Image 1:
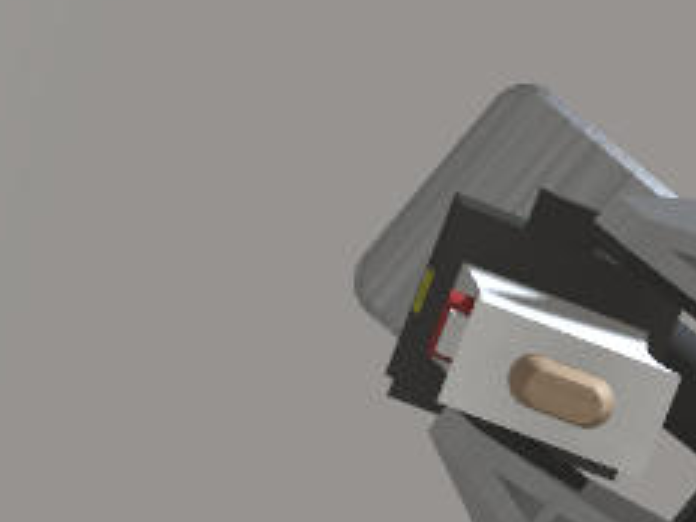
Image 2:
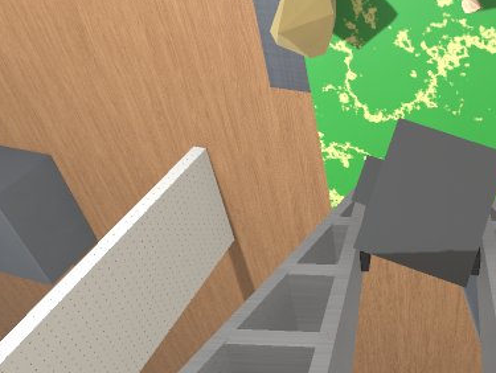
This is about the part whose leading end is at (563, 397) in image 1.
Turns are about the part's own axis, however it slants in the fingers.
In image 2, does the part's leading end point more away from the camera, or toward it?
Away
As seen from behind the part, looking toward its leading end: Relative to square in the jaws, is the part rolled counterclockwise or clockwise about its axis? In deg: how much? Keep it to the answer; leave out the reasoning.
17° clockwise
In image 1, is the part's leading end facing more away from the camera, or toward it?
Toward
